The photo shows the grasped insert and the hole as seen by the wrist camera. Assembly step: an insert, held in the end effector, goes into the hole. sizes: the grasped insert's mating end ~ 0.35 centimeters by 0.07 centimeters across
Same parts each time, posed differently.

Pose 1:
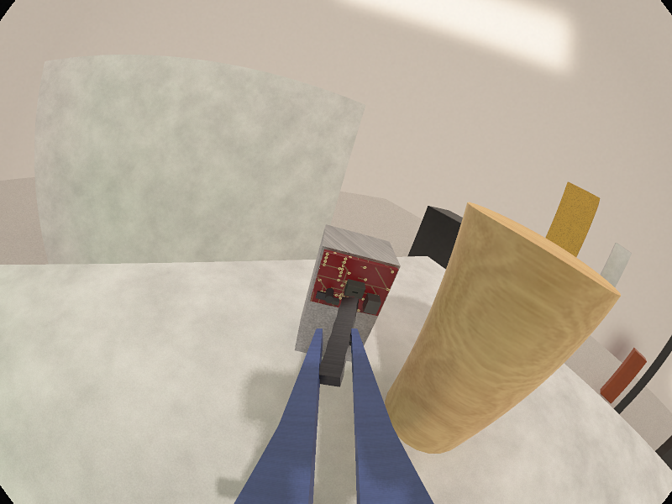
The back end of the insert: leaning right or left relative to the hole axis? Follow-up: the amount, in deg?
10° left
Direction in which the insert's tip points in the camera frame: [0.18, -0.37, 0.91]
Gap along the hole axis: 0.0051 m

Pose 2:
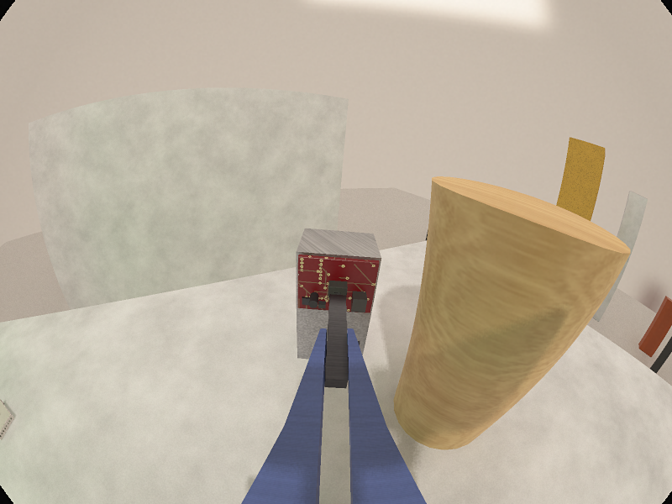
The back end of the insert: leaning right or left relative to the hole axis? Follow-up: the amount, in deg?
0°
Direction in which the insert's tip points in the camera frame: [0.01, -0.43, 0.90]
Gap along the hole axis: 0.0002 m

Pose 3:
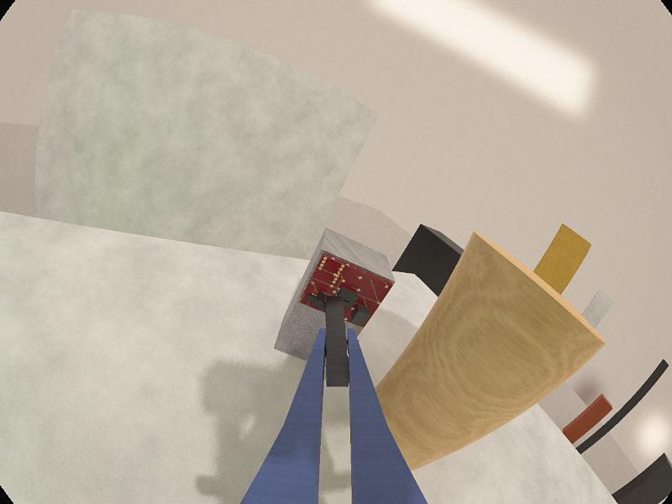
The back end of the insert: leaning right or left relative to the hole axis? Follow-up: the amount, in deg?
4° right
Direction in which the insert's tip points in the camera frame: [-0.04, -0.40, 0.92]
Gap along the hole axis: 0.0007 m

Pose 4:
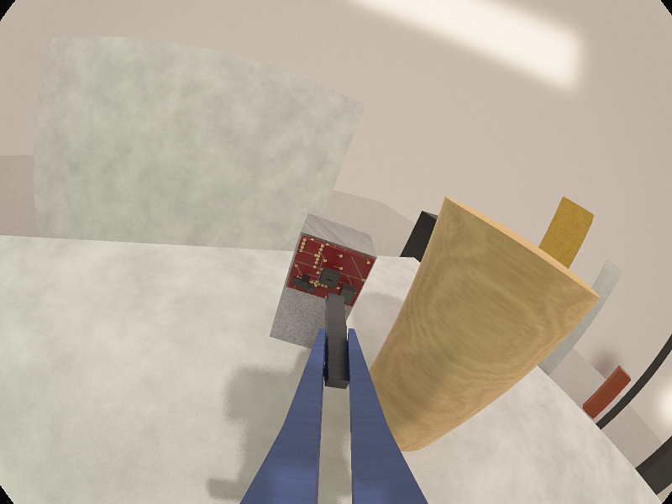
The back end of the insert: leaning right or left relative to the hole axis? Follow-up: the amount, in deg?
2° right
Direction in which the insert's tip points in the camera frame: [-0.03, -0.43, 0.90]
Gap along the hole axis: 0.0092 m

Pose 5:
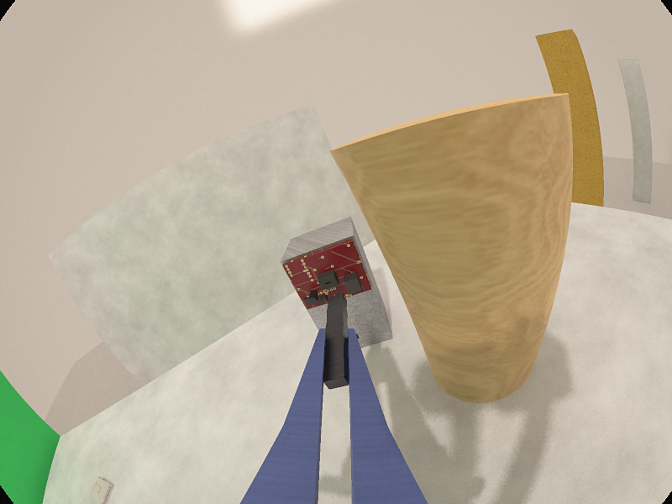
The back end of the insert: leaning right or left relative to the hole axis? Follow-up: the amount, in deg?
0°
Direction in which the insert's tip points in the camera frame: [0.01, -0.42, 0.91]
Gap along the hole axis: 0.0100 m

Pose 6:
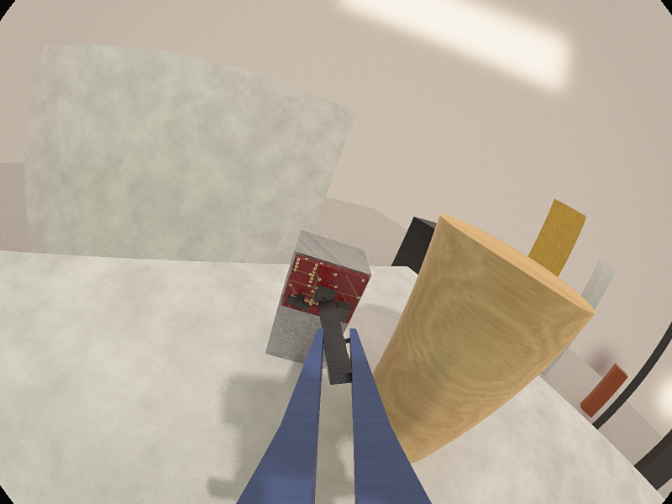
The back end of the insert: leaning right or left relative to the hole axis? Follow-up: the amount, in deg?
6° right
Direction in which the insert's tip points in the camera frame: [-0.13, -0.32, 0.94]
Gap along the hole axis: 0.0036 m

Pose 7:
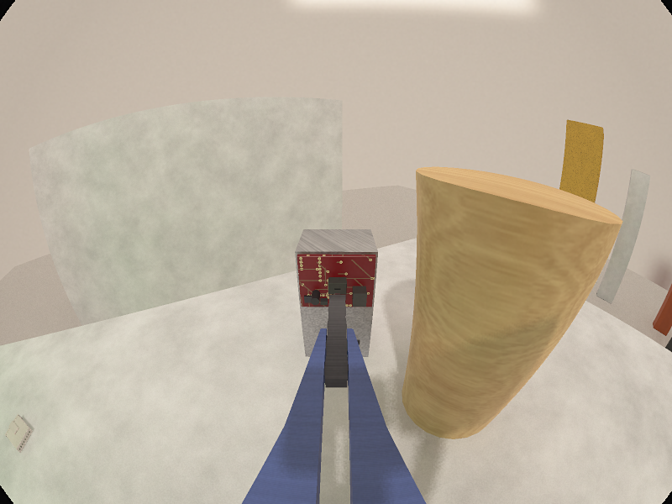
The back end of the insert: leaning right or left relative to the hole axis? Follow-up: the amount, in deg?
0°
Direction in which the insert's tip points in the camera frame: [0.01, -0.42, 0.91]
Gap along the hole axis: 0.0047 m

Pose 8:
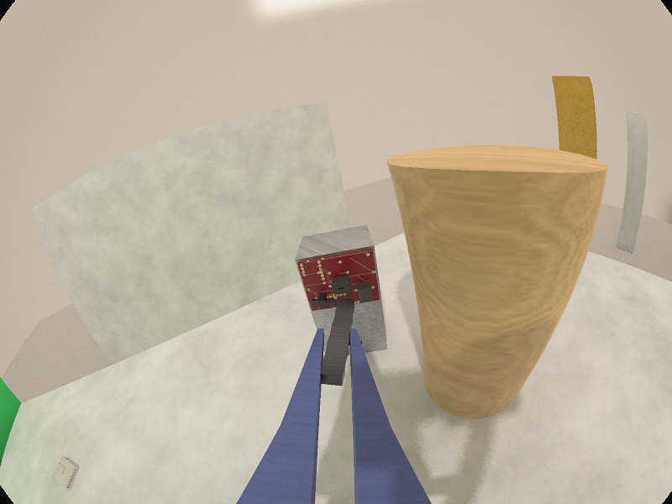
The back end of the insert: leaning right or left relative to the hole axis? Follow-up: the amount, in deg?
8° left
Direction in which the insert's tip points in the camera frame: [0.13, -0.35, 0.93]
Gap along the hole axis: 0.0091 m
